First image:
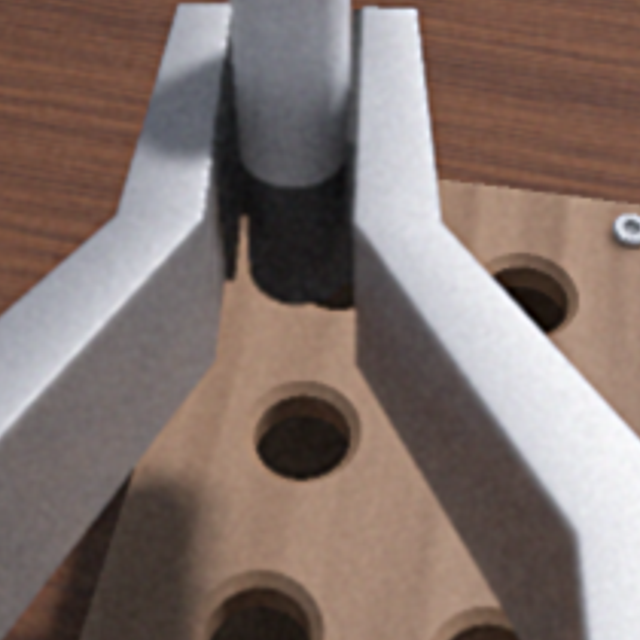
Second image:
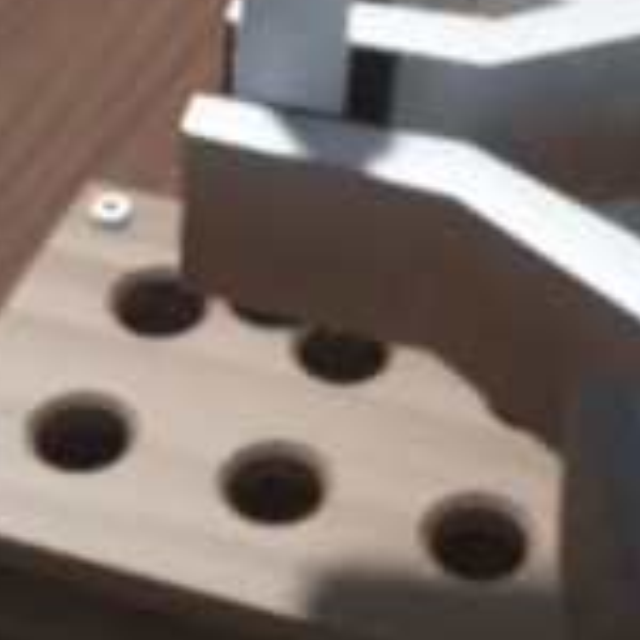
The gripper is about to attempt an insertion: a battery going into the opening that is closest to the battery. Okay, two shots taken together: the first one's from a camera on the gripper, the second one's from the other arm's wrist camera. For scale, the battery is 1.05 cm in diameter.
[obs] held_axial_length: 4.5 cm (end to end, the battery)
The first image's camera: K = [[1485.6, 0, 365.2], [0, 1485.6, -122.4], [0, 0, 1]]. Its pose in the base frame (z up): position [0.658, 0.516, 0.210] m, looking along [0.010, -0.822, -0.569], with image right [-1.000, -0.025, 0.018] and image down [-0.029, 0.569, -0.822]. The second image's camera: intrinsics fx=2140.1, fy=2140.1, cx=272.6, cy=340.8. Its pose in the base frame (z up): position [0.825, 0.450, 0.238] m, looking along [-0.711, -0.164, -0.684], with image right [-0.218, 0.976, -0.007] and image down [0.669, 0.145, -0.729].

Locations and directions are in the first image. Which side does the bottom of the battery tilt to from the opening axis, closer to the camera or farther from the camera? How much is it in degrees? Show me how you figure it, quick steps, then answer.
Bottom at (299, 265)
30 mm back along its center line: (291, 60)
If it were straight, that would be at (296, 45)
The difference has a component of 13.8 px closer to the camera
At about 7.29 px/mm, that's 13.8 / 7.29 = 1.9 mm
Its tail end leans asin(1.9 / 30) = 4° that way, so its bottom points farther from the camera
So: 4° farther

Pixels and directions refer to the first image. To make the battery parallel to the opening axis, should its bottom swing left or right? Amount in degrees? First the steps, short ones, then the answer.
Bottom at (299, 265)
30 mm back along its center line: (291, 60)
If it were straight, that would be at (296, 45)
The difference has a component of 4.9 px left
At about 10.96 px/mm, that's 4.9 / 10.96 = 0.4 mm
Its tail end leans asin(0.4 / 30) = 1° that way, so its bottom points right
So: 1° left
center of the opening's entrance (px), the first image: (302, 430)
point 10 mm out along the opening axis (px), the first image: (301, 375)
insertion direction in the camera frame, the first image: [-0.02, 0.82, 0.57]
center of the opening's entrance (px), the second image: (275, 482)
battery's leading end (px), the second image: (273, 298)
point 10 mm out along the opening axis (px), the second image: (275, 420)
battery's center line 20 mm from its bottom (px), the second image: (285, 148)
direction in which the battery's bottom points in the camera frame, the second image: [-0.05, 0.71, 0.70]
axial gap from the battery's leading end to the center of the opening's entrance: 28.0 mm
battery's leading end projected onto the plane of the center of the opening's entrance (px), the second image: (275, 483)
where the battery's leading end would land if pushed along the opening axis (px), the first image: (300, 430)

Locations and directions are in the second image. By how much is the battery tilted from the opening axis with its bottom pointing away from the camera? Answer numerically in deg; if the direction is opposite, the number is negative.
1
